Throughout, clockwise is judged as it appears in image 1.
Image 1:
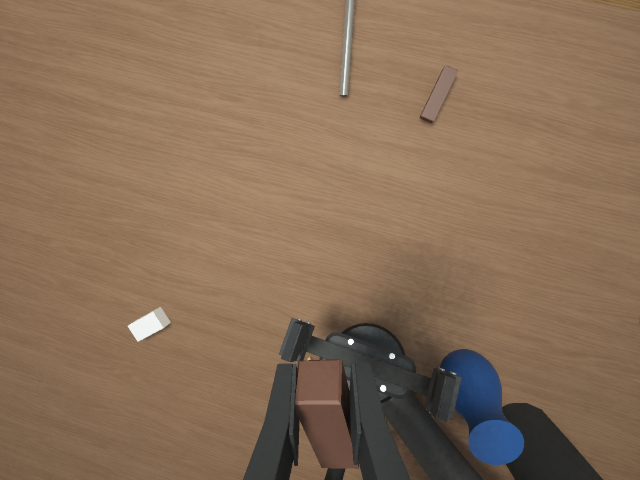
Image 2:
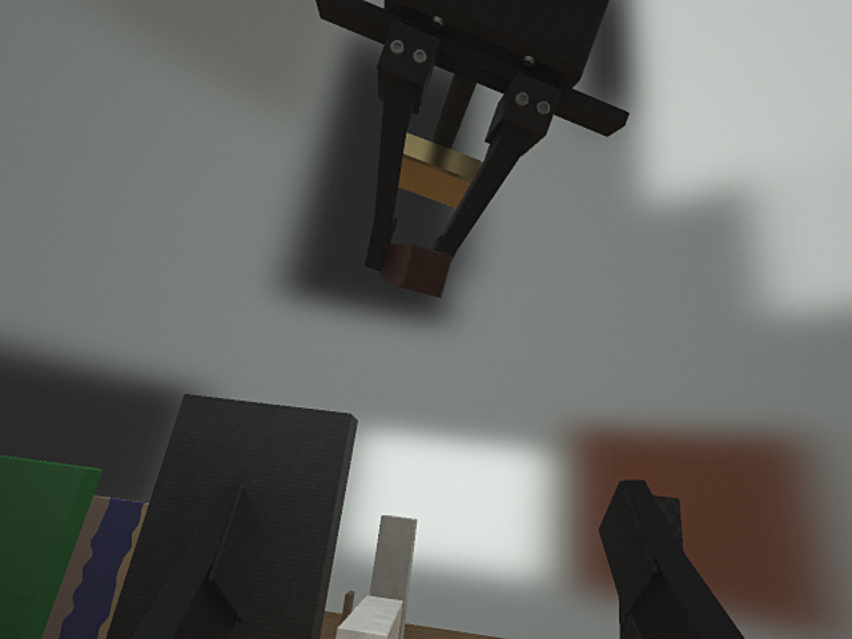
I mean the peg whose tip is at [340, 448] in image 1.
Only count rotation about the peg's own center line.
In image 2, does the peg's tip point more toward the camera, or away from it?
toward
